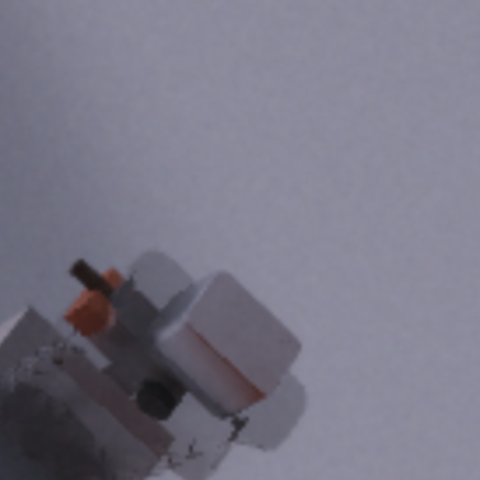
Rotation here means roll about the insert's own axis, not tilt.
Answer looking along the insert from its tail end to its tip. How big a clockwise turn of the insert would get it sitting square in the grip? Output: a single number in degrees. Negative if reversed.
-16
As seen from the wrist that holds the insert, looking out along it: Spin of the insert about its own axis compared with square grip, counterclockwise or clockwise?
clockwise
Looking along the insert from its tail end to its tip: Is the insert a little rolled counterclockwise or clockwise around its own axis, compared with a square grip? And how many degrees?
clockwise, 16°
